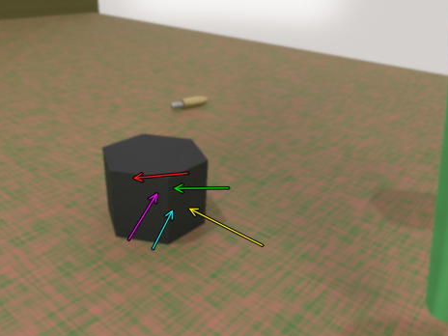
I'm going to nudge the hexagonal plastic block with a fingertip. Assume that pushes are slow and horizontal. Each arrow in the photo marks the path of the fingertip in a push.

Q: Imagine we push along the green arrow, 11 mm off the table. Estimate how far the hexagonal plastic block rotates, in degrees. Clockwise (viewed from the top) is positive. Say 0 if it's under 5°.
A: -29
